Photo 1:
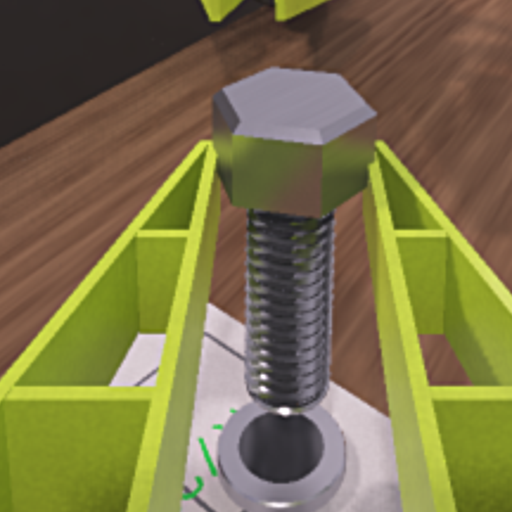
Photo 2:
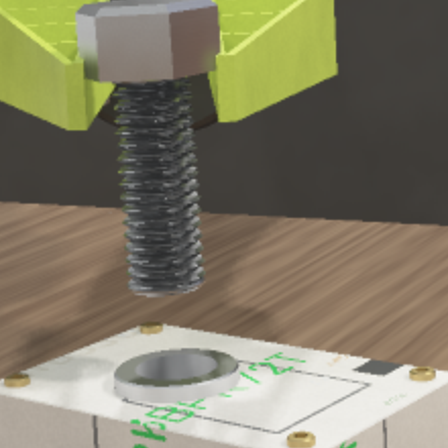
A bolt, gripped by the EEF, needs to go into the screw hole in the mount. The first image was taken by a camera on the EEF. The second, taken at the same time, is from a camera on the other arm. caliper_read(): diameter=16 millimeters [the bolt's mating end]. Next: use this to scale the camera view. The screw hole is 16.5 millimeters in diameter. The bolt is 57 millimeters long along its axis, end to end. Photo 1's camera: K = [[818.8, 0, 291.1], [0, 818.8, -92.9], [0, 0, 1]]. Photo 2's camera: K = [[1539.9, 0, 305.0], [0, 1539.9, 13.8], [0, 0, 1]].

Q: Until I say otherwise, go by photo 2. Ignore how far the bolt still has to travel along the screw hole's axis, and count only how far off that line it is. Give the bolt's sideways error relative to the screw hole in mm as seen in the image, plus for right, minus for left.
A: -1.0 mm

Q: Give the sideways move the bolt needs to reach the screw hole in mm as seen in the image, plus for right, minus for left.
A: +1.0 mm

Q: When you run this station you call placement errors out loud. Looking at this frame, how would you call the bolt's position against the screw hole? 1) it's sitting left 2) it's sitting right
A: 1

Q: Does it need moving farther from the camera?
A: No.
